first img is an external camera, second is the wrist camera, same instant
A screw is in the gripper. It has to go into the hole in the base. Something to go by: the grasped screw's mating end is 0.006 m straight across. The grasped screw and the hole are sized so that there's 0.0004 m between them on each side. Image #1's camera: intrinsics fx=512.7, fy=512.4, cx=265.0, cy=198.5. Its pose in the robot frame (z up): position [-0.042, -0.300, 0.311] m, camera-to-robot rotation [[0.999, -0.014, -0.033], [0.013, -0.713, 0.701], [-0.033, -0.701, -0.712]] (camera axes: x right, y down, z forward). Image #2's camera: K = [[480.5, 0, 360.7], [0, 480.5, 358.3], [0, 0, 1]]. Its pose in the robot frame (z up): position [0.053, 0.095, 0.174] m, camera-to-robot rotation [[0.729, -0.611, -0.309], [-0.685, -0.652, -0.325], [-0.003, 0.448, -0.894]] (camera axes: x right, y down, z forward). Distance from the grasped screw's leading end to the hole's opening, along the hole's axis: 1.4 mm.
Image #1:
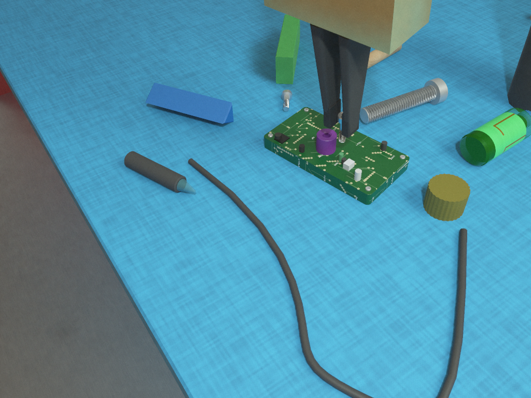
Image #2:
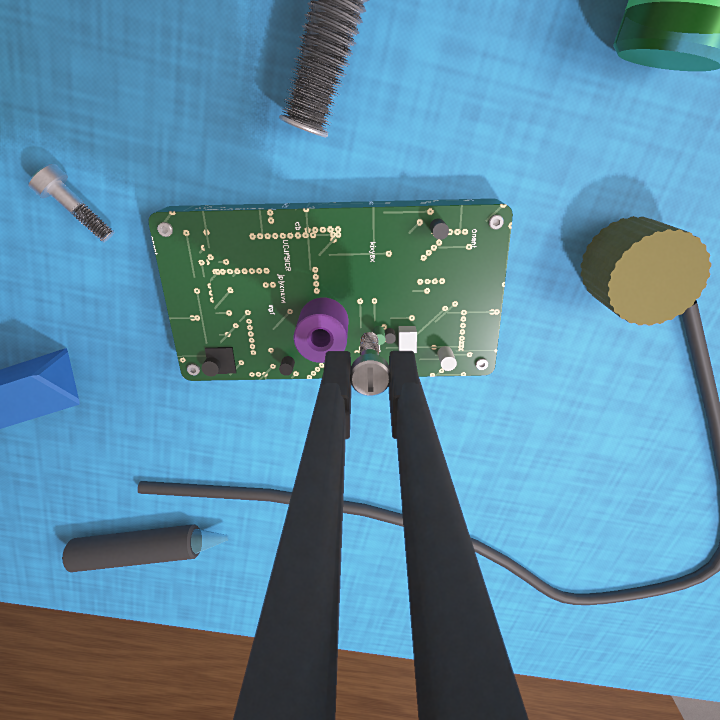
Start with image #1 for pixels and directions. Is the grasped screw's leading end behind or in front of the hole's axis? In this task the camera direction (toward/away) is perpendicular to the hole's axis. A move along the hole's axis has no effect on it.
In front
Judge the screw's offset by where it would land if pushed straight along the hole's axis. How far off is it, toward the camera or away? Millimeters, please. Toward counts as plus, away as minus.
+9 mm
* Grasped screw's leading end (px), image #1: (341, 140)
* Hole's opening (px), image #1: (326, 134)
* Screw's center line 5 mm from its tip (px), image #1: (342, 136)
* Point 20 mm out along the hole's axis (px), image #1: (327, 115)
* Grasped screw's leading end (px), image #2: (369, 339)
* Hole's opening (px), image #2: (320, 339)
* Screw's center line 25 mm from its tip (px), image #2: (370, 376)
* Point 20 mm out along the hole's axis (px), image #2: (314, 367)
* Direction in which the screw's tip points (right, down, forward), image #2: [0.00, -0.45, 0.89]
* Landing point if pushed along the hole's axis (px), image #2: (369, 338)
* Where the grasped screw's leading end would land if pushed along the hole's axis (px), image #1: (341, 141)
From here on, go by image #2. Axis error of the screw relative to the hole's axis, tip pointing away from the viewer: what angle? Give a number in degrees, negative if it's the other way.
0
